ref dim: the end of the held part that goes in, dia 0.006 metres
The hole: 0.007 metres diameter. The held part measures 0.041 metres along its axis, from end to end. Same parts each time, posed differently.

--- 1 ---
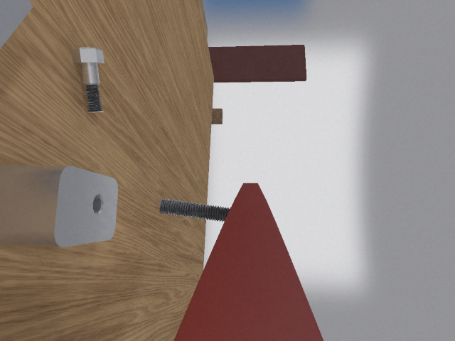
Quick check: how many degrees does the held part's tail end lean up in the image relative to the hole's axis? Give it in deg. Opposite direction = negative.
-7
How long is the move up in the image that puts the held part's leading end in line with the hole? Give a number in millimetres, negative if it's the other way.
0.2
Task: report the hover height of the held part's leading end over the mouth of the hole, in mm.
25.9 mm

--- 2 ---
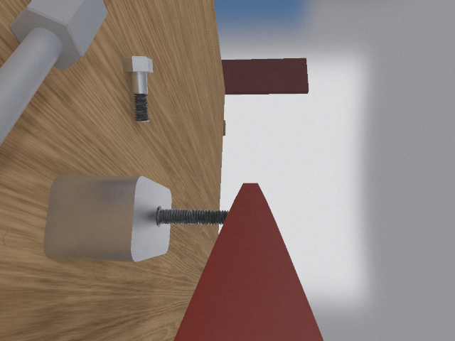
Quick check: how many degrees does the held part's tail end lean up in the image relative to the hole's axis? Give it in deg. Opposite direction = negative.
0
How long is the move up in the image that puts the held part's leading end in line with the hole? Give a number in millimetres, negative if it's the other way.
0.0
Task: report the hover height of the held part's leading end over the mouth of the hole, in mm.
0.1 mm

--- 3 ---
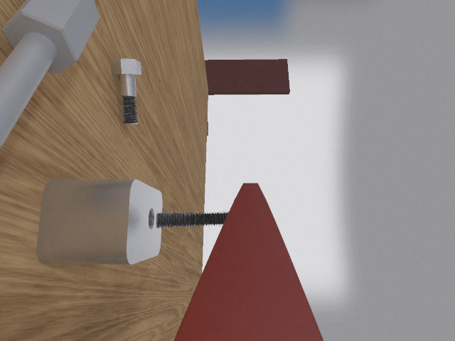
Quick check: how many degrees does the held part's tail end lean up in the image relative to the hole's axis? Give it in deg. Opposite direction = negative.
1
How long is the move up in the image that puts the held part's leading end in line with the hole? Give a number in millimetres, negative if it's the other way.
0.6
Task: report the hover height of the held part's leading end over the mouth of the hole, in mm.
3.7 mm

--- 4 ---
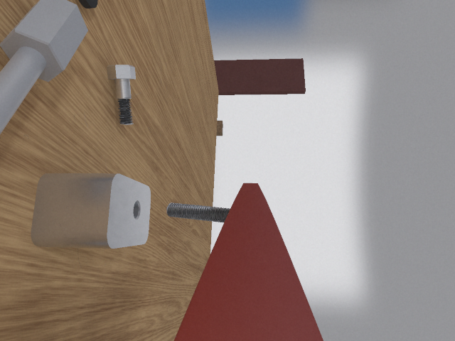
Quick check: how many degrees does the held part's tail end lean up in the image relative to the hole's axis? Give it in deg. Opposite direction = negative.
-4
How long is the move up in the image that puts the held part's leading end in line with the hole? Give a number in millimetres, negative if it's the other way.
-0.4
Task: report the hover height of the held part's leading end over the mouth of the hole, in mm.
14.8 mm

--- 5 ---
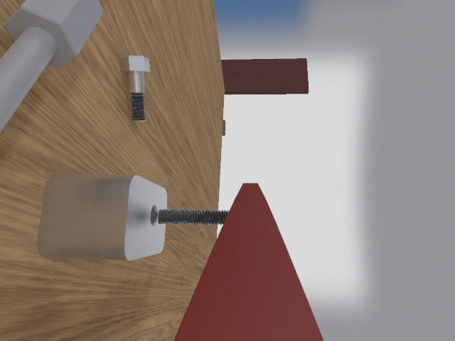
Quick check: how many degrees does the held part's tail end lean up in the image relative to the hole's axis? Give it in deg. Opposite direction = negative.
0
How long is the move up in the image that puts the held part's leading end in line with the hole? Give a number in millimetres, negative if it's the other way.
0.2
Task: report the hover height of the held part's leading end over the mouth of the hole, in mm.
2.2 mm

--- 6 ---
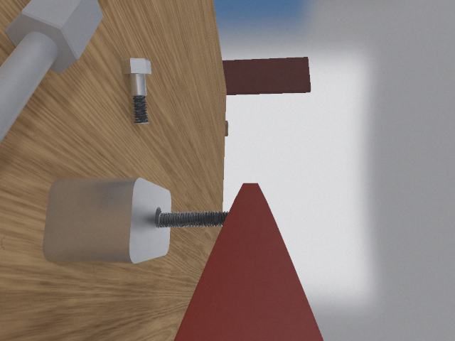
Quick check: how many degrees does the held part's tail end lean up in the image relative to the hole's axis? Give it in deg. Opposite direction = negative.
2
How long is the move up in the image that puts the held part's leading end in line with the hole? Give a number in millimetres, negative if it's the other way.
0.9
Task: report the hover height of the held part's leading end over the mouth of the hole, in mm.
0.4 mm

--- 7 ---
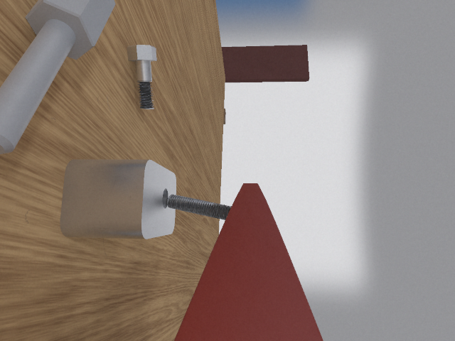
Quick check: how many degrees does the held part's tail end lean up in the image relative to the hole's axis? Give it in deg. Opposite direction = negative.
-9
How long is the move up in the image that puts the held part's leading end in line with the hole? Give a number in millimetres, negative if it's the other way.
1.0
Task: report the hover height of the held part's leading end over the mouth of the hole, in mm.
1.1 mm

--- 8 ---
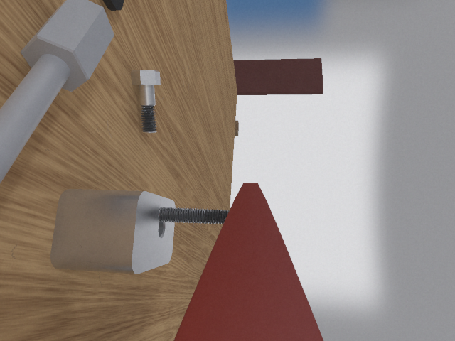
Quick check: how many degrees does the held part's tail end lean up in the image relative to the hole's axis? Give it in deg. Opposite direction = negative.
0
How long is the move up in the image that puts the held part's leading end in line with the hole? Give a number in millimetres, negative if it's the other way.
-5.2
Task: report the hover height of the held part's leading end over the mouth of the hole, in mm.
0.1 mm
